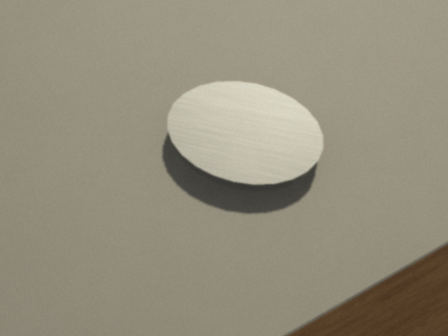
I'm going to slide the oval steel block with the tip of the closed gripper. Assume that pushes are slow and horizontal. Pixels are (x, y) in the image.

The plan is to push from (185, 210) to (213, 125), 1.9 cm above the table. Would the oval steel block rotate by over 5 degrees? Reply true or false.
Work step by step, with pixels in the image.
In the image, it goes mostly up.
The center of mass is at (244, 136).
The push's line passes left of the center of mass.
Pushing up, left of the center of mass, turns it clockwise.
Answer: true
